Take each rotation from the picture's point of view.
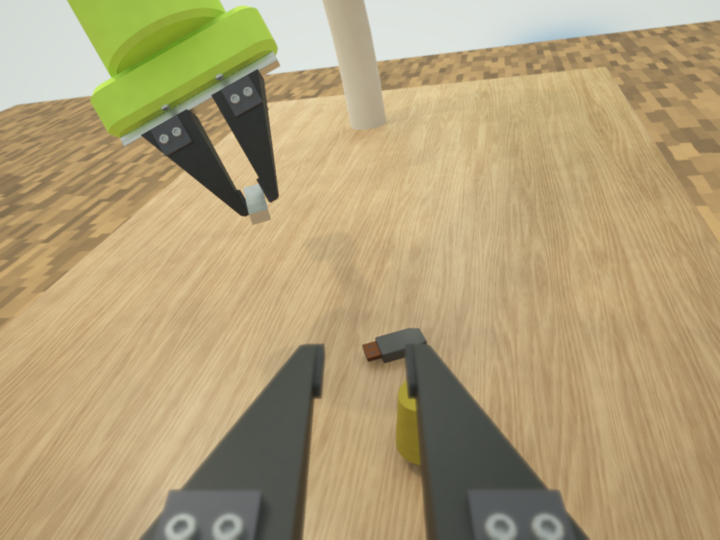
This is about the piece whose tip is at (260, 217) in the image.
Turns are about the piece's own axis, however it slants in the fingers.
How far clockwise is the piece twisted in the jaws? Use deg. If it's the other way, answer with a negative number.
15
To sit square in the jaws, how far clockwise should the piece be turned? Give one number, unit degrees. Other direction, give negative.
-15
